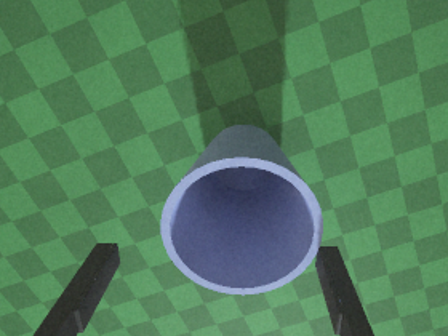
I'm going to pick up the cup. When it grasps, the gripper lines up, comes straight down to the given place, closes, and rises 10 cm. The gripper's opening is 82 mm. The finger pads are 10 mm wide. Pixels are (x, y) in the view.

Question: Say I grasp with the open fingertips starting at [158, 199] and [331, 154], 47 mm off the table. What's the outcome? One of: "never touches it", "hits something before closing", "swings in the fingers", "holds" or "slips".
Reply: holds
